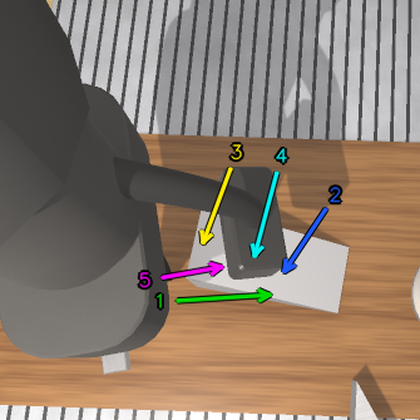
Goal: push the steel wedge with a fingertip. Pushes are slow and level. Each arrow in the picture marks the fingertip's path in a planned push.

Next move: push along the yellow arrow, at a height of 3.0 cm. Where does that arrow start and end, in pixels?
From (230, 169) to (203, 242)

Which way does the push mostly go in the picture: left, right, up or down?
down

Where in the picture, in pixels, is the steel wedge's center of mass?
(252, 259)

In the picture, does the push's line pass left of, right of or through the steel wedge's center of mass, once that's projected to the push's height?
Left of it

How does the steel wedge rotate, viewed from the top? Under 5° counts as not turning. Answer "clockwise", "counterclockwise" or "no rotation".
counterclockwise
